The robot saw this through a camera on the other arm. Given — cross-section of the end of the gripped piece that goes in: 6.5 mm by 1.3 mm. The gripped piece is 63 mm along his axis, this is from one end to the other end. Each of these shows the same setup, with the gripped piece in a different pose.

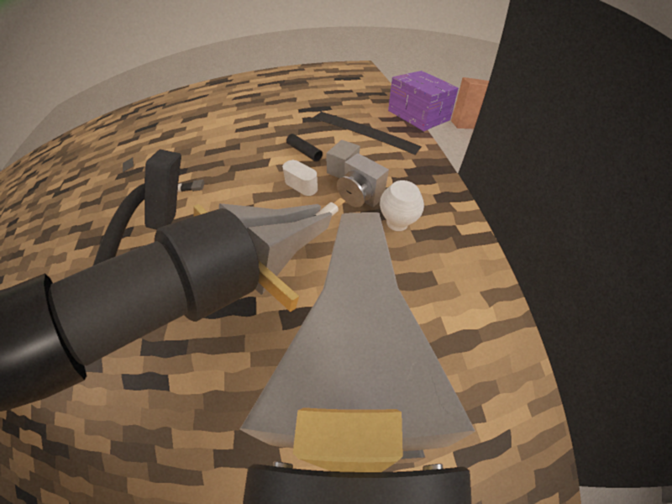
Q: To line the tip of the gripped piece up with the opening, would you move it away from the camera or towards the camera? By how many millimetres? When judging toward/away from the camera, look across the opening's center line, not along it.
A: 1.3 mm away

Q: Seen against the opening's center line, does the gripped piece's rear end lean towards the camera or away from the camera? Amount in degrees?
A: 1 deg towards

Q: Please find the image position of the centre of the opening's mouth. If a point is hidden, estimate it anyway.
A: (348,192)

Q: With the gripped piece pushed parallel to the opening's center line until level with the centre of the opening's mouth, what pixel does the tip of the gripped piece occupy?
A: (350,193)

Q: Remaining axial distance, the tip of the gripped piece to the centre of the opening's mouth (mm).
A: 11.9 mm

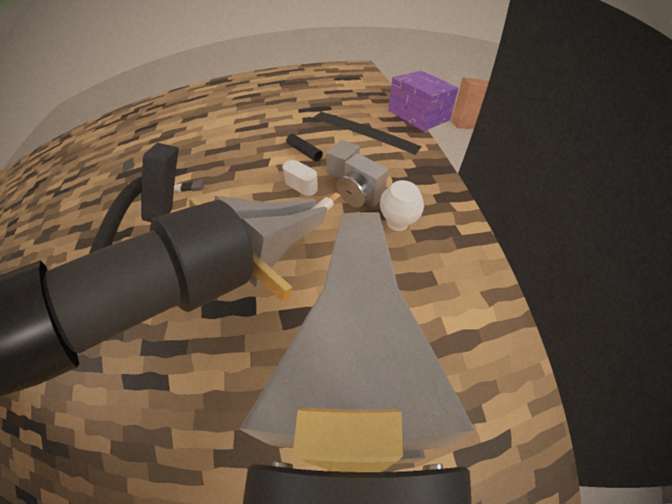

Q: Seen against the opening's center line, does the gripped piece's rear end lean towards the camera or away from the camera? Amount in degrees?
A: 0 deg

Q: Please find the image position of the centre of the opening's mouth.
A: (348,192)

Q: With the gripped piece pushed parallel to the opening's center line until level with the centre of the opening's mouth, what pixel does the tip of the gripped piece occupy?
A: (345,188)

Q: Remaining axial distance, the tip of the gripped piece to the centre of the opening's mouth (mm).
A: 11.5 mm

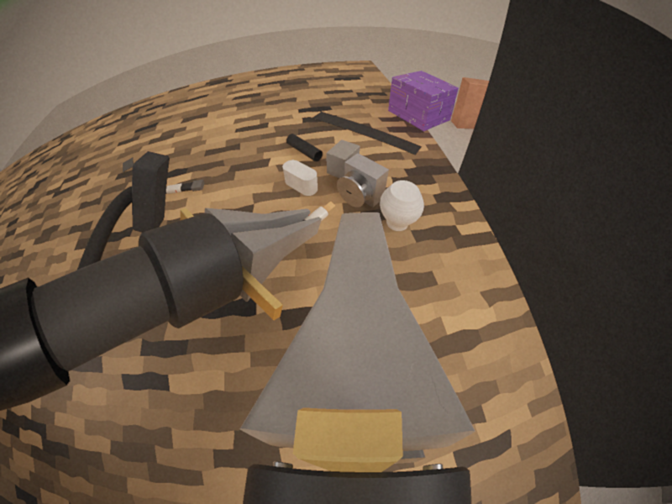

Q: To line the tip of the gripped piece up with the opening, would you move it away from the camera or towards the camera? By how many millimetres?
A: 1.8 mm away

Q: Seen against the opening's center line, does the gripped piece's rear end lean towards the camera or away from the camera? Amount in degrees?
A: 0 deg

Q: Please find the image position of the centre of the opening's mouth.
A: (348,192)

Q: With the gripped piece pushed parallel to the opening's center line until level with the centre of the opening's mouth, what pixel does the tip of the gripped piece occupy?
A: (349,190)

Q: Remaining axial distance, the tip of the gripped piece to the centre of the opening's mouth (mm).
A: 23.8 mm

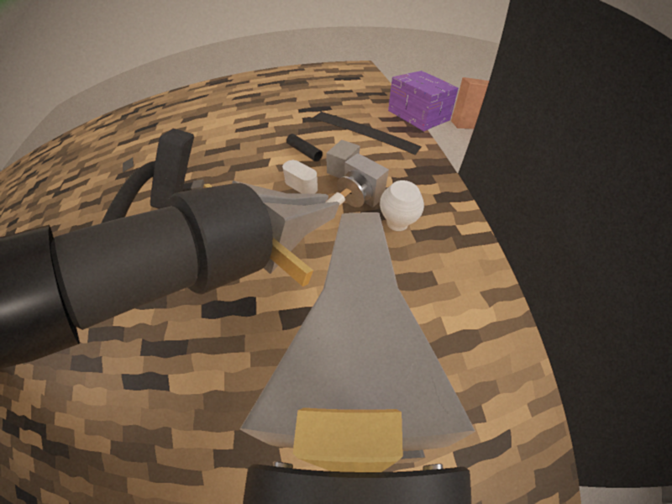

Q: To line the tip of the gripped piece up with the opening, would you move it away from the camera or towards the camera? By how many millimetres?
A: 2.9 mm away

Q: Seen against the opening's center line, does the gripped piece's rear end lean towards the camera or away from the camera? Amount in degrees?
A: 0 deg

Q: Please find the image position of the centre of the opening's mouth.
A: (348,192)

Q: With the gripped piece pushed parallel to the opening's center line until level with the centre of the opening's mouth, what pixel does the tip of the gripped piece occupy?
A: (349,190)

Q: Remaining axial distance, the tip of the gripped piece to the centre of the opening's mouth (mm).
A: 0.1 mm

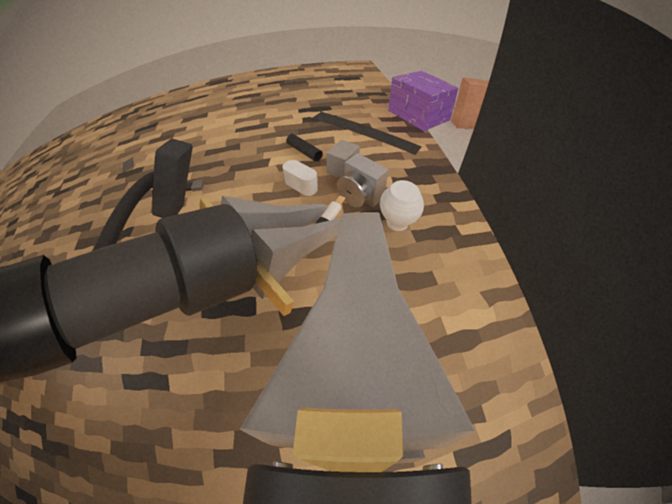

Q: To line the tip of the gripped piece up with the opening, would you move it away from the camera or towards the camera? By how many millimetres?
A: 3.4 mm away

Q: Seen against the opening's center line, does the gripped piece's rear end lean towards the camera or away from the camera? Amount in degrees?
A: 8 deg towards

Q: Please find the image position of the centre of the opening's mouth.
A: (348,192)

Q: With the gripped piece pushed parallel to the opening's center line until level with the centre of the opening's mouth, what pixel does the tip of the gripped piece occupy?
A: (350,190)

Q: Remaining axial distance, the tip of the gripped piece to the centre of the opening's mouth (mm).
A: 11.6 mm

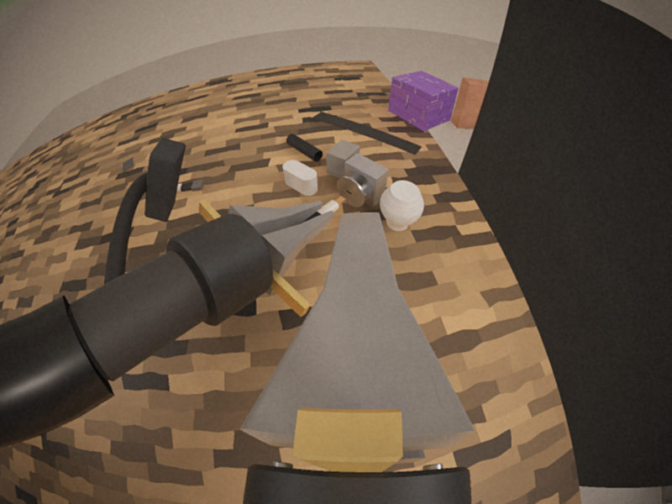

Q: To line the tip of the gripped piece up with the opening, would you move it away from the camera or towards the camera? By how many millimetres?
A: 6.1 mm towards

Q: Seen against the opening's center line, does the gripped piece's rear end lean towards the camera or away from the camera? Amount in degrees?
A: 3 deg towards

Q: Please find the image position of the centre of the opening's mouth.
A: (348,192)

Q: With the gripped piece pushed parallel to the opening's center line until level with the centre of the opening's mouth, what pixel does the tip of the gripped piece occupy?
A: (346,195)

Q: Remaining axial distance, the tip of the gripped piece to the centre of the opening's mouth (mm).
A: 5.5 mm

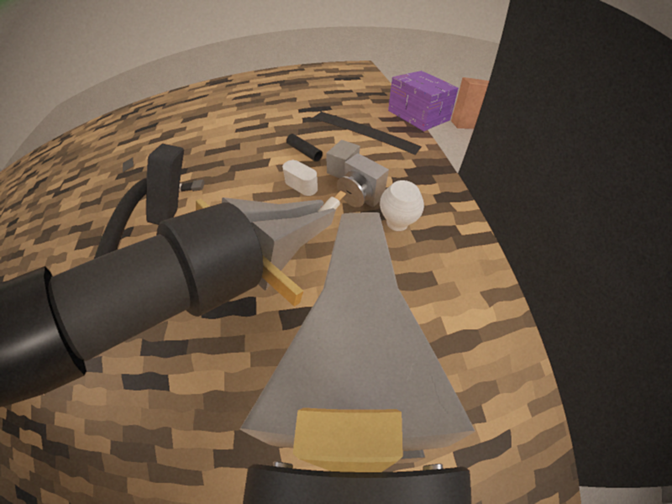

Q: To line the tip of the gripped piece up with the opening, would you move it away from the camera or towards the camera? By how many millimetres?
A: 5.0 mm away

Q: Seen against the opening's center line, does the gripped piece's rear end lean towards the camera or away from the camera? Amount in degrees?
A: 2 deg away

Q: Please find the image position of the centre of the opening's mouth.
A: (348,192)

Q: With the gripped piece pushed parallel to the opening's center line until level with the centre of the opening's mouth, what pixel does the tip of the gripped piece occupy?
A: (349,188)

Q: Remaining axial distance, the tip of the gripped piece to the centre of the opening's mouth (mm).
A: 8.6 mm

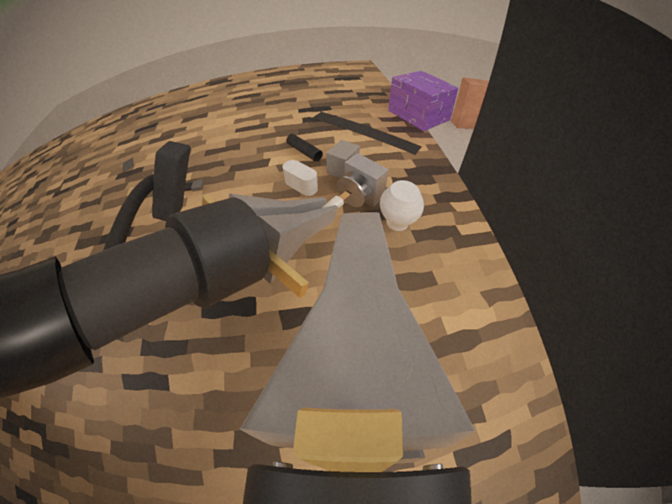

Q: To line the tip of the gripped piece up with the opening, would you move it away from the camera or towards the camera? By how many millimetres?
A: 0.0 mm

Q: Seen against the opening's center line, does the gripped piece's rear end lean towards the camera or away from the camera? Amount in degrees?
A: 0 deg

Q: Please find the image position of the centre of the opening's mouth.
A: (348,192)

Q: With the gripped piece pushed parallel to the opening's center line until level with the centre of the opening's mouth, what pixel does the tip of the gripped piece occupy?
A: (348,192)

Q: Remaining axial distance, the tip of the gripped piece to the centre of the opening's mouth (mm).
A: 1.7 mm
